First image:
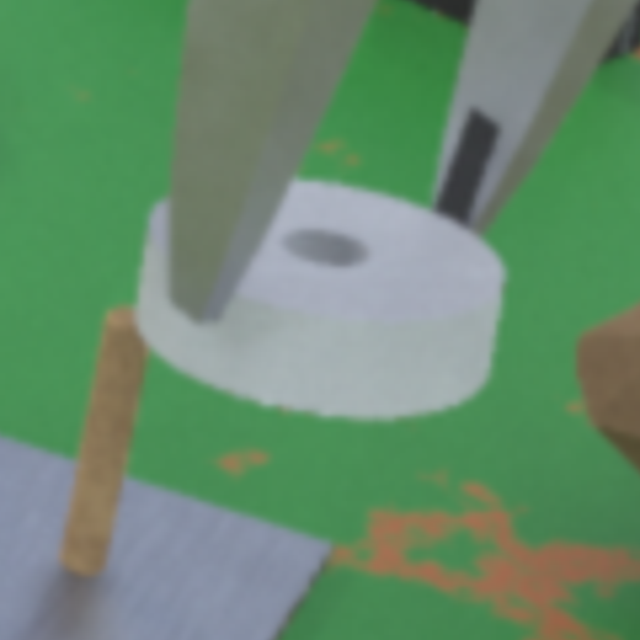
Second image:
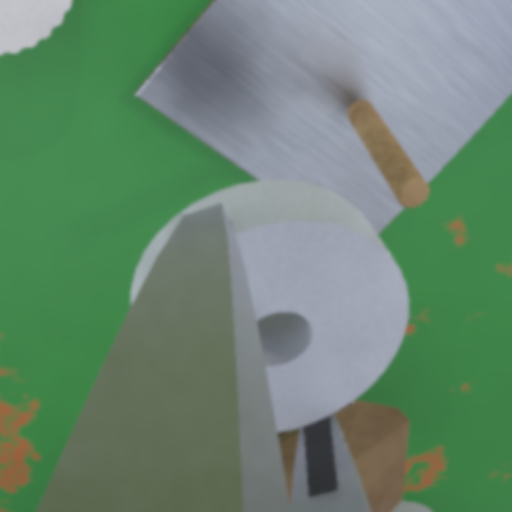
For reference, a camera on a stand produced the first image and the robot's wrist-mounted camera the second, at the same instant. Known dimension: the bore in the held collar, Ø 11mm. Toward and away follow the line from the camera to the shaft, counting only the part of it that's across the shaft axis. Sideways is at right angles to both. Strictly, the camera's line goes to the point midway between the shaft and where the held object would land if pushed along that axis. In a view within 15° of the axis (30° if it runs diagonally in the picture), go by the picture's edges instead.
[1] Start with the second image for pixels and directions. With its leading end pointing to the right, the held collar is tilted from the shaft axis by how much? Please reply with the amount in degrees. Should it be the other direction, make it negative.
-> -3.8

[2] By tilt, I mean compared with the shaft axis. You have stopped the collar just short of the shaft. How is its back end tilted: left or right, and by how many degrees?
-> Right, 3.8°

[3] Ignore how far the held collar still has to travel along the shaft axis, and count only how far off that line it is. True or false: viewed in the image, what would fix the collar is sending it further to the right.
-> True

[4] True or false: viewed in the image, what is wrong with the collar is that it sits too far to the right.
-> False
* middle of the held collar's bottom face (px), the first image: [310, 342]
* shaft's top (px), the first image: [131, 316]
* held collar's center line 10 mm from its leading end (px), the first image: [322, 268]
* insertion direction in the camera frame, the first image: [-0.12, 0.92, 0.36]
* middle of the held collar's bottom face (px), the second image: [259, 291]
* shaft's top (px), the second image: [414, 195]
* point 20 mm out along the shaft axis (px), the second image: [453, 256]
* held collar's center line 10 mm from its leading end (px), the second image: [273, 328]
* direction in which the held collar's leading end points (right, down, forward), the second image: [-0.18, -0.36, 0.92]
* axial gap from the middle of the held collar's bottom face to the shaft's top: 12.5 mm
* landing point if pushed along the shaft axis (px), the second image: [249, 250]
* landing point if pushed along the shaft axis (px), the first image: [292, 431]
